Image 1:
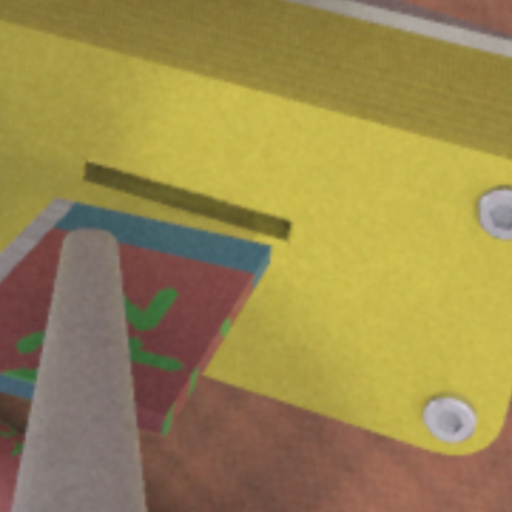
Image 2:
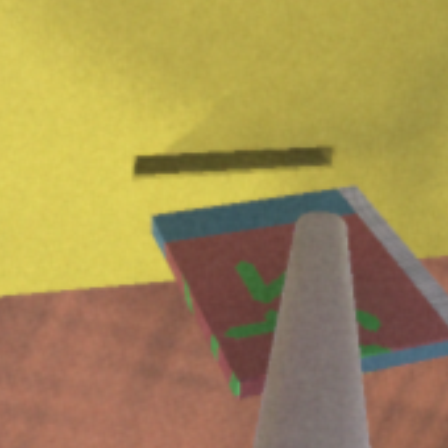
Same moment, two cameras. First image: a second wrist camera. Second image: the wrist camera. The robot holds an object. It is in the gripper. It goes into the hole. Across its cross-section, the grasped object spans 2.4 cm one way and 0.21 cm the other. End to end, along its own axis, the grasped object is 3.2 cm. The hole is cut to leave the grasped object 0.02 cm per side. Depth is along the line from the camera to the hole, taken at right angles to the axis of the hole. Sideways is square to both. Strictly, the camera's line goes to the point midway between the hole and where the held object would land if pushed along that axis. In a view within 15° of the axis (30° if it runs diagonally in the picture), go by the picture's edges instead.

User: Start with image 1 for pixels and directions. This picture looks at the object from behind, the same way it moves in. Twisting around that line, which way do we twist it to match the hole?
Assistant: Clockwise.

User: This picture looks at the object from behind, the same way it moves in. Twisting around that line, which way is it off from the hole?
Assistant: Counterclockwise.

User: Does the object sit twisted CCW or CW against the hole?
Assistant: It sits twisted 5° CCW.

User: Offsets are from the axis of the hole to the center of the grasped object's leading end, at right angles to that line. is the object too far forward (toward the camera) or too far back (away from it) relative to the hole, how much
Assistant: too far forward, 1.4 mm

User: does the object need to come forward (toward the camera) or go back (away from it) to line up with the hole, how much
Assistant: back, 1.4 mm

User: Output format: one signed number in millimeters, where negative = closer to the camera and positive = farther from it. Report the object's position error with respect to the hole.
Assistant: -1.4
